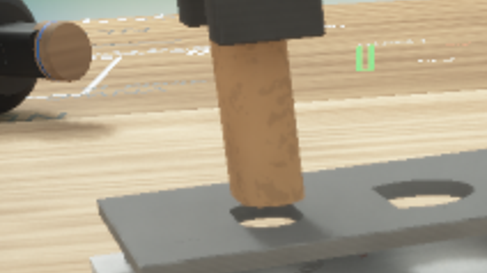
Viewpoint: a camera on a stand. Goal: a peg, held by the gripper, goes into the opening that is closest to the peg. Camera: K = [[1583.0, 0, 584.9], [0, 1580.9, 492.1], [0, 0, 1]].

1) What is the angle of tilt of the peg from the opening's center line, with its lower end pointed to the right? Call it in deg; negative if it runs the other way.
0.0
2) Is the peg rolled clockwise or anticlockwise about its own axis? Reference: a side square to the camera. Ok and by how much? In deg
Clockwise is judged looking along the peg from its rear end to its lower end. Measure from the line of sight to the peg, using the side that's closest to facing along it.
10.9 degrees anticlockwise
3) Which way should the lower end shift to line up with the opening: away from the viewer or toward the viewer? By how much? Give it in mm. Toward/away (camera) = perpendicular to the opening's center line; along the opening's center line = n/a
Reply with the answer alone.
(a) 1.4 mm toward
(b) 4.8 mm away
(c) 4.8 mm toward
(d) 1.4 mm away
b
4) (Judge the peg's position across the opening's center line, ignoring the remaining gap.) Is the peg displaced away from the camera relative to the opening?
No
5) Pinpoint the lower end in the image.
(267, 194)
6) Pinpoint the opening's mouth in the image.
(266, 213)
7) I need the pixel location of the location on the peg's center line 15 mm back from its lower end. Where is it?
(256, 113)
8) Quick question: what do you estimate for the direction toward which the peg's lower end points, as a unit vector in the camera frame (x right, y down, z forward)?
[0.05, 0.91, 0.40]
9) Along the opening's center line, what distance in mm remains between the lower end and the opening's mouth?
4.7 mm
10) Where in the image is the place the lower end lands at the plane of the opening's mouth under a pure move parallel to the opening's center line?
(270, 219)
